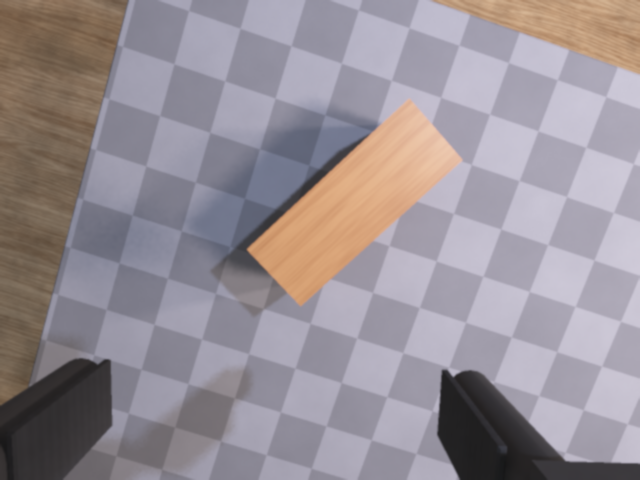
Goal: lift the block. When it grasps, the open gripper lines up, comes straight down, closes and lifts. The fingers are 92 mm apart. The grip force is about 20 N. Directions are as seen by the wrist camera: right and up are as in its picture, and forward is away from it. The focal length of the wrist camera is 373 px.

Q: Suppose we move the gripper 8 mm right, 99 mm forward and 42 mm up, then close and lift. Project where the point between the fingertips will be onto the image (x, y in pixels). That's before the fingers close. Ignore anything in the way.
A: [311, 244]

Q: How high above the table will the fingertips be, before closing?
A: 75 mm

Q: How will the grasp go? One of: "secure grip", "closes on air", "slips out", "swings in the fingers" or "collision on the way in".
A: closes on air

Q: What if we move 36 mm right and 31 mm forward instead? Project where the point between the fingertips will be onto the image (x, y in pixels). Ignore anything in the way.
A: [384, 361]

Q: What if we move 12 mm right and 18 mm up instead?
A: [318, 331]

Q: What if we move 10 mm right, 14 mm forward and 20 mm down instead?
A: [311, 442]

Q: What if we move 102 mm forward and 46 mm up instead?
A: [297, 236]
